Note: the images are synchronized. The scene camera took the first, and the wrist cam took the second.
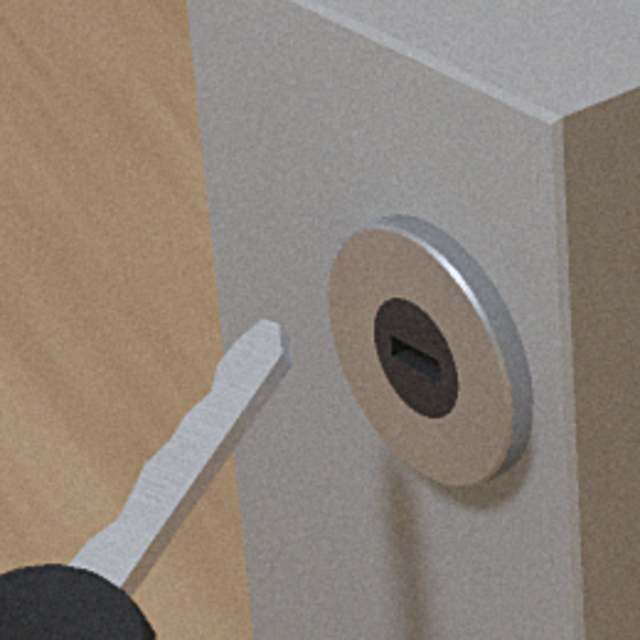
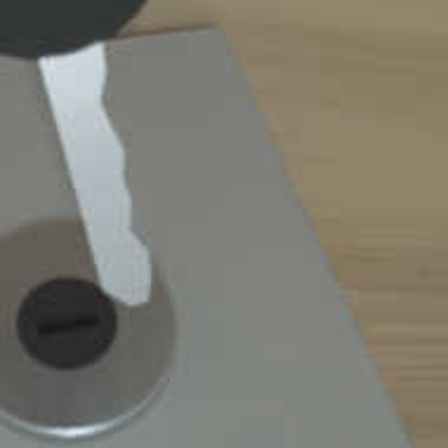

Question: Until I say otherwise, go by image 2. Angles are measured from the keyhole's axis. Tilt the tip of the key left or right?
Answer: Left

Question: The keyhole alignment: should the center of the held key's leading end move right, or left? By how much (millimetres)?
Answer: 9 mm left

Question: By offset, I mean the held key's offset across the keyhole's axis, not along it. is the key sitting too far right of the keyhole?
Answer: yes

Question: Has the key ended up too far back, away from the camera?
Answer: No

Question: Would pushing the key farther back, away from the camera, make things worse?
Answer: No

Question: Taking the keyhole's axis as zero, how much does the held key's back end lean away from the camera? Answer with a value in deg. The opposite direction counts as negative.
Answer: 28

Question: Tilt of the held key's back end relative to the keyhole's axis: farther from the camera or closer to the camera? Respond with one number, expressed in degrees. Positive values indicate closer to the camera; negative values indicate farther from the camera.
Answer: -28

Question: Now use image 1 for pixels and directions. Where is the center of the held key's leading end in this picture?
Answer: [275, 327]

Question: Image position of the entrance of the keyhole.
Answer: [415, 358]

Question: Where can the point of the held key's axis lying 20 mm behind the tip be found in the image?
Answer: [166, 484]

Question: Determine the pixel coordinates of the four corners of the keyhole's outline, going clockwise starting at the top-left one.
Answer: [390, 334], [439, 360], [441, 383], [392, 356]

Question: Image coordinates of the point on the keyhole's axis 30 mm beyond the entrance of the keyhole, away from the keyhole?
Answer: [177, 464]

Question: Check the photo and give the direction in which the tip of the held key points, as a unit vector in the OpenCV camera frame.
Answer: [0.45, -0.81, 0.37]

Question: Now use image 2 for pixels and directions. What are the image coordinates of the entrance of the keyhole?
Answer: [67, 321]

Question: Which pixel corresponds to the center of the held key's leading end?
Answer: [137, 298]

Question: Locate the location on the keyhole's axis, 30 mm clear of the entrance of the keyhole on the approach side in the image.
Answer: [65, 177]

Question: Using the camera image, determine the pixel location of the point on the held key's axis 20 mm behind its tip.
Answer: [96, 146]

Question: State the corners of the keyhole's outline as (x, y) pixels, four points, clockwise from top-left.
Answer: [36, 317], [94, 307], [98, 325], [39, 335]

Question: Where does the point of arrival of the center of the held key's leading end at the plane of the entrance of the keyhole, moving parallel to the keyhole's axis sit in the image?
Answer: [133, 346]

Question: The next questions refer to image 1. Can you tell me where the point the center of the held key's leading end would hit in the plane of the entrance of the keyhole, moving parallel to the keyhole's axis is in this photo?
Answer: [364, 290]
